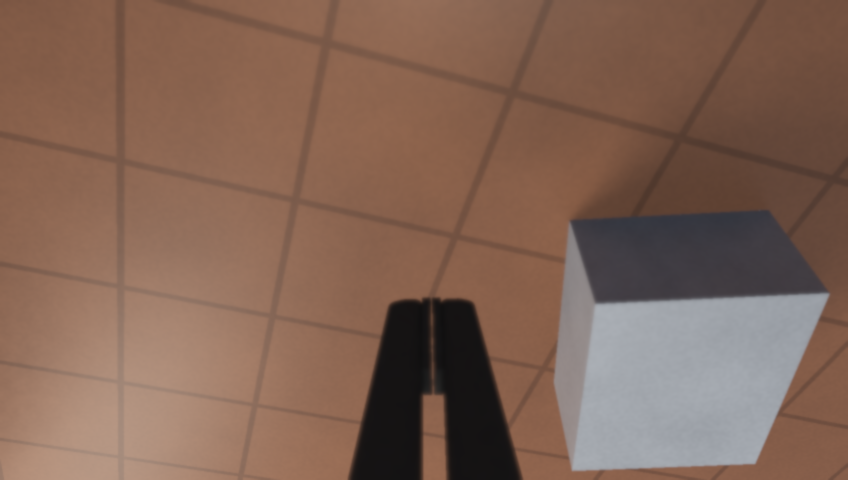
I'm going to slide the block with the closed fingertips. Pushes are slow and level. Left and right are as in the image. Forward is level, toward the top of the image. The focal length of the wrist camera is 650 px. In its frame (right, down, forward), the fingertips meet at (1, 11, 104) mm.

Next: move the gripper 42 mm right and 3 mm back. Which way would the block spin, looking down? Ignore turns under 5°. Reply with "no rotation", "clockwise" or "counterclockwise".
clockwise

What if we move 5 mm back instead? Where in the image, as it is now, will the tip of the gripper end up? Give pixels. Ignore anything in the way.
(431, 329)

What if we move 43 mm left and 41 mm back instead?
(215, 459)
